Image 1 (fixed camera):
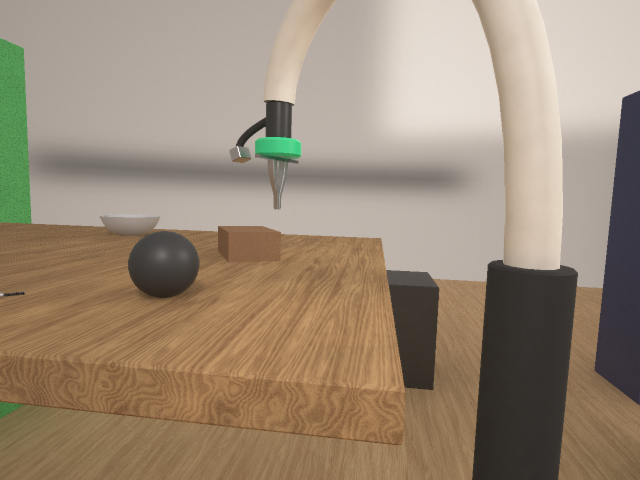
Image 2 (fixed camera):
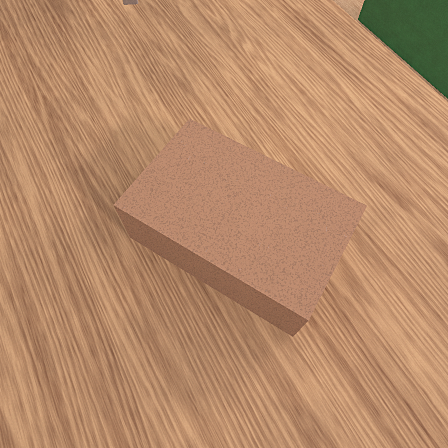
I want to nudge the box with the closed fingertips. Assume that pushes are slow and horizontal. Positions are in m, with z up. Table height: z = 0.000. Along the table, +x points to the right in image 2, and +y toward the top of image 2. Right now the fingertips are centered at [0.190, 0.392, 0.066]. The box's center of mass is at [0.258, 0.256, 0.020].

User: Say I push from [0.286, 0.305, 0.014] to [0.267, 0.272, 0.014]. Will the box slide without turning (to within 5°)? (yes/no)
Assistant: yes
